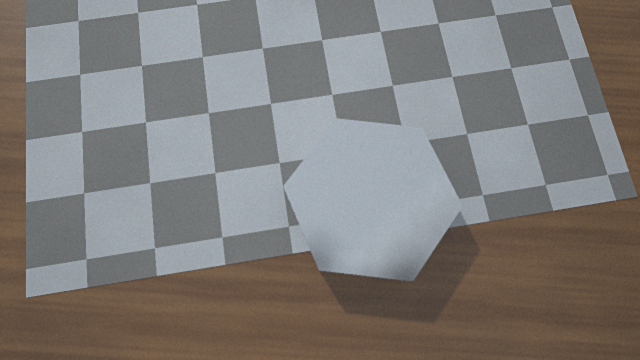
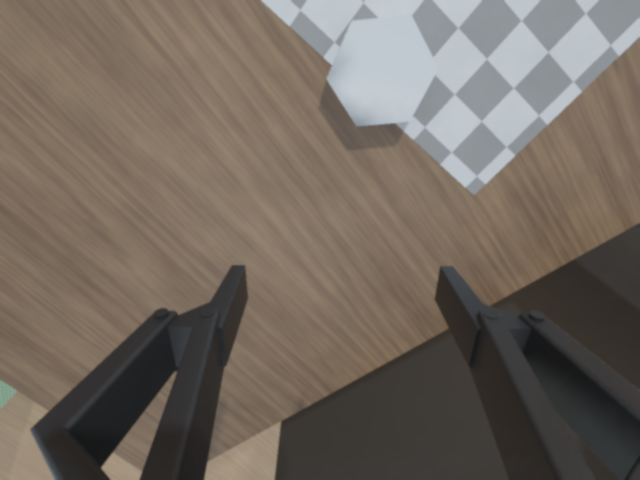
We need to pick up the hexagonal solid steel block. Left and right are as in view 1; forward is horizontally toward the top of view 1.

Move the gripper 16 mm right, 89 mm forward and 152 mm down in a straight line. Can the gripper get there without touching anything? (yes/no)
yes
